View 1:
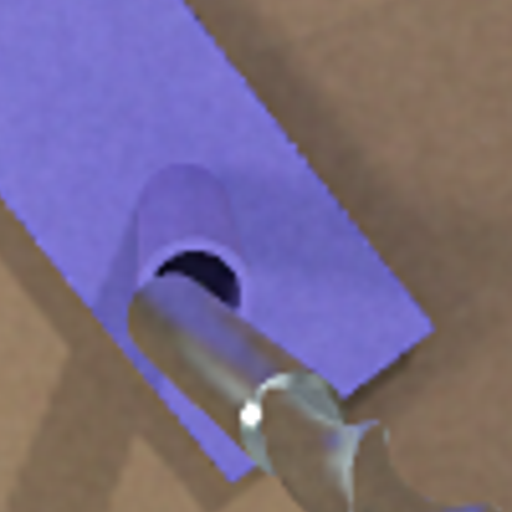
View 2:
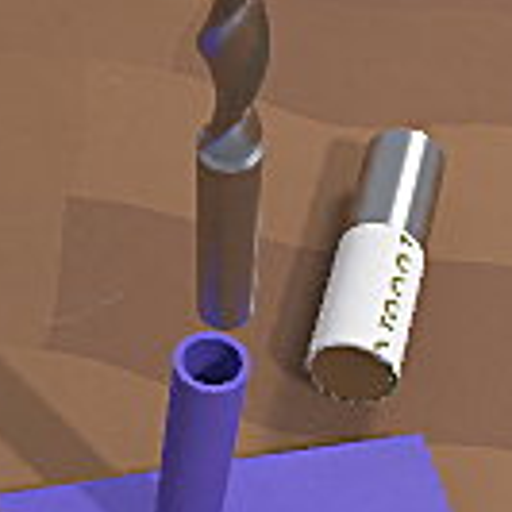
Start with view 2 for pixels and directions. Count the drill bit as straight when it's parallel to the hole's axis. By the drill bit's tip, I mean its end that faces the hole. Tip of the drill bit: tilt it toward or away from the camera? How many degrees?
Toward, 12°

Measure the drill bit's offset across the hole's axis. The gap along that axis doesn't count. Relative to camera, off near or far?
Far

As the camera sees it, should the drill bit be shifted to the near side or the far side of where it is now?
the near side

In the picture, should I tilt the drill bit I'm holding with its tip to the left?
Yes

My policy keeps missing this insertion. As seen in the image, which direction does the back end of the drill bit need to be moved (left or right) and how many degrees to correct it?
Right, 3 degrees

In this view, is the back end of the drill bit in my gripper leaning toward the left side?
Yes
